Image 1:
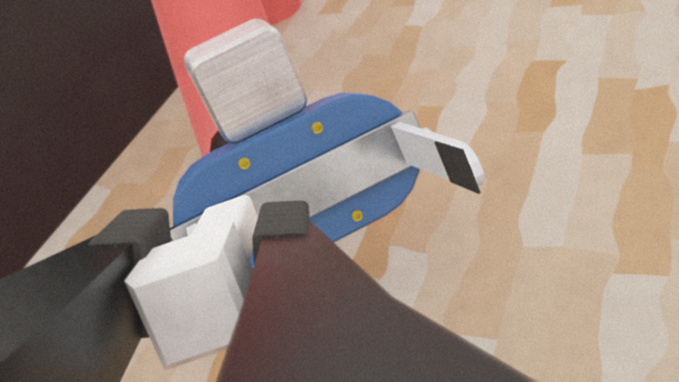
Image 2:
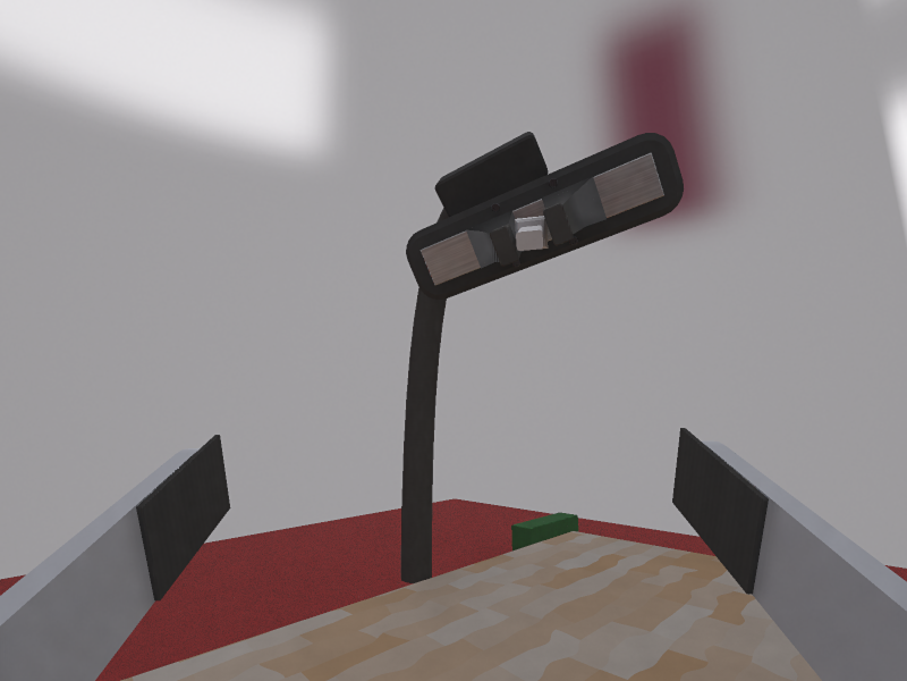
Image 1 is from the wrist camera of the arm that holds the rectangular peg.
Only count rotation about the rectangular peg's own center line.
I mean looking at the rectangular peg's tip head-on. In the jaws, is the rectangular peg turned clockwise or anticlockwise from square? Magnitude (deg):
Clockwise, 16 degrees
